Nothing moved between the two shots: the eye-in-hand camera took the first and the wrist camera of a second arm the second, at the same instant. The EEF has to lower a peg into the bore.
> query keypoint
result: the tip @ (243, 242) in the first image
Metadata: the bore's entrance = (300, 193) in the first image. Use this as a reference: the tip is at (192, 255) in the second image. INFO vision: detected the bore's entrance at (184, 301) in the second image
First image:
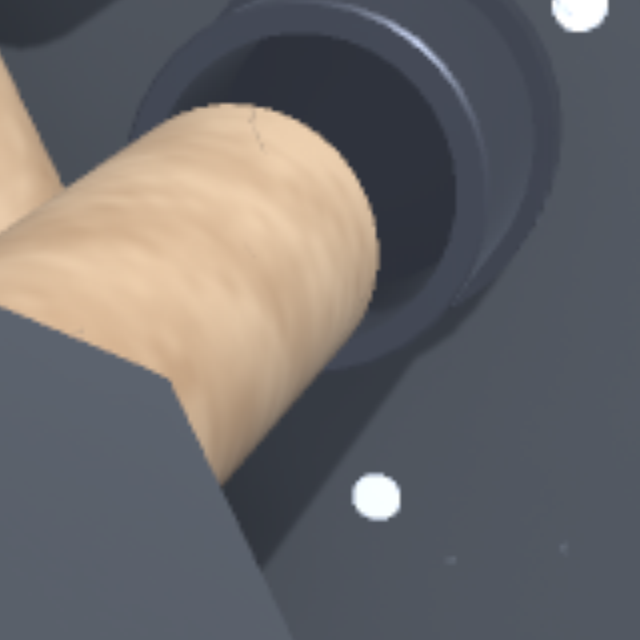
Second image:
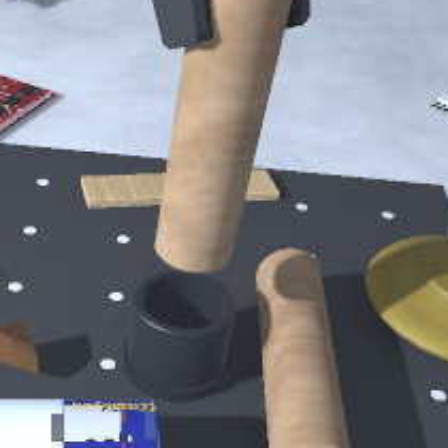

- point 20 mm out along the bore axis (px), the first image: (237, 246)
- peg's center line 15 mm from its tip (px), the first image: (185, 294)
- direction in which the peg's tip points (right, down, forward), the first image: [0.39, -0.45, 0.81]
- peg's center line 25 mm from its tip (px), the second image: (206, 180)
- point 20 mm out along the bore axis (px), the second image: (192, 248)
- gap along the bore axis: 17.5 mm
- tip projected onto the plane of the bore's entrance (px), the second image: (185, 300)
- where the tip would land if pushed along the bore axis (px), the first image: (298, 196)
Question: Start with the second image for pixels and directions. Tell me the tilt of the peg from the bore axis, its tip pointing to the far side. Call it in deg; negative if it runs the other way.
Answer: -1.4
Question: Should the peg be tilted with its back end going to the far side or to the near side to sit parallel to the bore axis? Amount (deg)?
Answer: 1.4° to the near side
